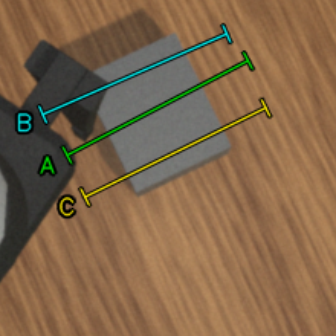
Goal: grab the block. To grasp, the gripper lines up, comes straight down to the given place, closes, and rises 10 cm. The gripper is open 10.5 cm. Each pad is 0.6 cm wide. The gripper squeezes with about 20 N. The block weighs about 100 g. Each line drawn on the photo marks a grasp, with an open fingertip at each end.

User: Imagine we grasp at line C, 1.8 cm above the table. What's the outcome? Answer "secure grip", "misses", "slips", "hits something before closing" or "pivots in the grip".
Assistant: secure grip
